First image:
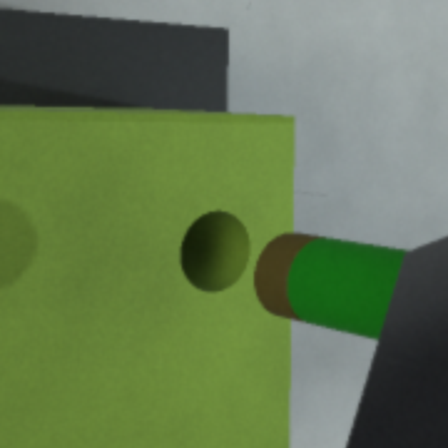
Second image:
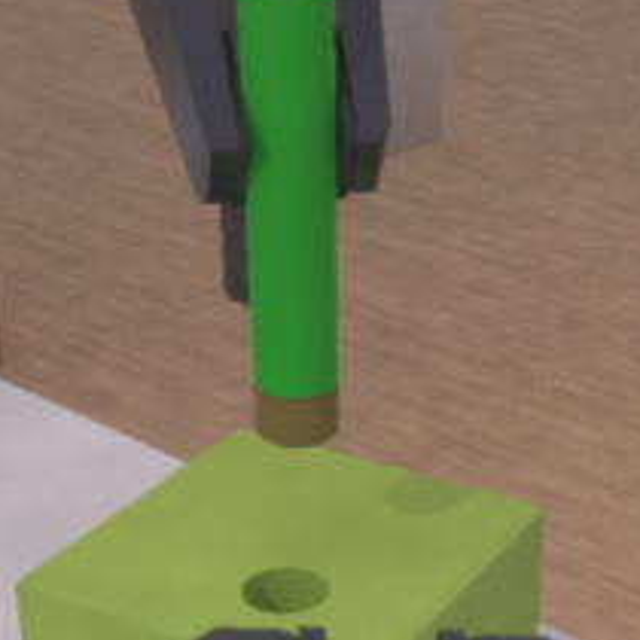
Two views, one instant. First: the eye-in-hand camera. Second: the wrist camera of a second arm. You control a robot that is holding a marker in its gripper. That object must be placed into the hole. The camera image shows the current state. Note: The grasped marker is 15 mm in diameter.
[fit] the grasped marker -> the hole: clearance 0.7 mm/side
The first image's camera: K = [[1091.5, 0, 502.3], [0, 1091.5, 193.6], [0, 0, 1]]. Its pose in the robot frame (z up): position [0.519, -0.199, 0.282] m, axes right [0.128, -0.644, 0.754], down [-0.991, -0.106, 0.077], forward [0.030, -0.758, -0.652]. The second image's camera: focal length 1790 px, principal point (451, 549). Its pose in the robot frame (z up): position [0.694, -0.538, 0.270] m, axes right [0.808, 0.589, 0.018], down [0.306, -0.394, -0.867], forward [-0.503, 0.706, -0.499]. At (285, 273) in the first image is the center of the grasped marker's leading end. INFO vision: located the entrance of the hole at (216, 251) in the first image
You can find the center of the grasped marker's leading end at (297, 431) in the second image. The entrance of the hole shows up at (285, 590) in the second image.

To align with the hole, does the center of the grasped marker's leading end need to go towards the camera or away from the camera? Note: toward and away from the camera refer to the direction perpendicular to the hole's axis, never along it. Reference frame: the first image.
Away
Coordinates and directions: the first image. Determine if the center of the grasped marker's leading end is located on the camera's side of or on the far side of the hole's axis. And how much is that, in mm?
Camera's side, 6 mm
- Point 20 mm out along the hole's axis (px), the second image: (281, 493)
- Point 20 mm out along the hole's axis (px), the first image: (278, 263)
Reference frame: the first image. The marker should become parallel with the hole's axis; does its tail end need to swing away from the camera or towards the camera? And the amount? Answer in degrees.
0°
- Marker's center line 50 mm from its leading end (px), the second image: (290, 156)
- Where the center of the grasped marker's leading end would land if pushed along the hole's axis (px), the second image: (301, 575)
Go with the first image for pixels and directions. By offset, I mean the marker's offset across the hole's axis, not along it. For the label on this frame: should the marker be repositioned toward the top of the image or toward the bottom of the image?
Top
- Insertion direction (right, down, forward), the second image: [-0.02, 0.87, 0.50]
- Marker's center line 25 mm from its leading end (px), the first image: (382, 293)
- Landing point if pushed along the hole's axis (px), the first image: (190, 254)
